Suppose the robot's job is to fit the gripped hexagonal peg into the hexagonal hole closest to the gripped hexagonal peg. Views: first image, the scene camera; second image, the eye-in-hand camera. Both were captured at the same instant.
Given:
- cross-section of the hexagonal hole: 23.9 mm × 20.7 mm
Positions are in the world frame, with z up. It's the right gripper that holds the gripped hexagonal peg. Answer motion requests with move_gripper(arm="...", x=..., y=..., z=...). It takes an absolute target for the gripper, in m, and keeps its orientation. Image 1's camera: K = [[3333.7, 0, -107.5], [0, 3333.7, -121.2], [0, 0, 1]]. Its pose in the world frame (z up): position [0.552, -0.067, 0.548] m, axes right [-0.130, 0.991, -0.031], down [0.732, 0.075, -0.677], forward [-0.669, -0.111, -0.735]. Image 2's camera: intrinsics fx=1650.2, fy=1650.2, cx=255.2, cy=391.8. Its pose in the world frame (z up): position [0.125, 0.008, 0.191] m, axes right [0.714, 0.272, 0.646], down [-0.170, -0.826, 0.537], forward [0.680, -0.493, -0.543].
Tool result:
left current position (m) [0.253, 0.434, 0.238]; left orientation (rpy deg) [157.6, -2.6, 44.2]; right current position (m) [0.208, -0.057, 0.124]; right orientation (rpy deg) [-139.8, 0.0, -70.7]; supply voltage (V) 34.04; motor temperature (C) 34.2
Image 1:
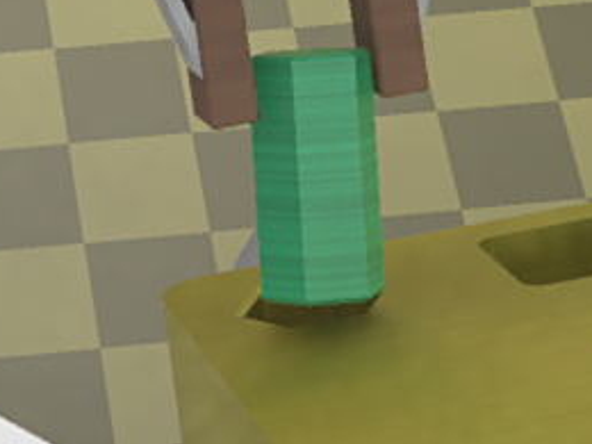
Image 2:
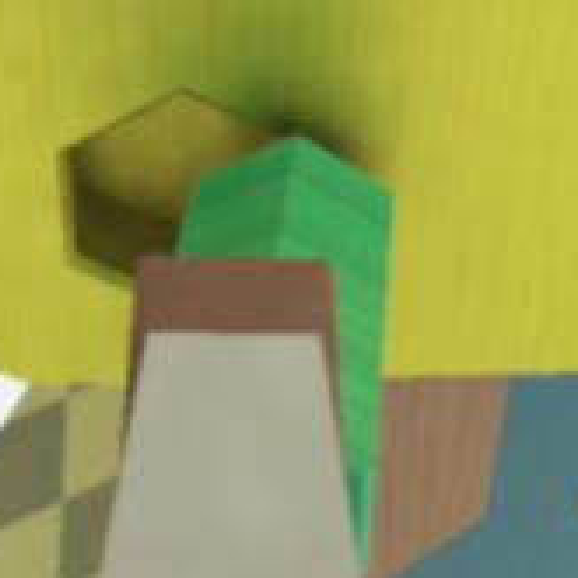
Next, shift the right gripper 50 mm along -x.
move_gripper(arm="right", x=0.158, y=-0.057, z=0.124)
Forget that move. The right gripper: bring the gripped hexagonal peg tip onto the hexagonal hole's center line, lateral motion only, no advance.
move_gripper(arm="right", x=0.200, y=-0.060, z=0.118)
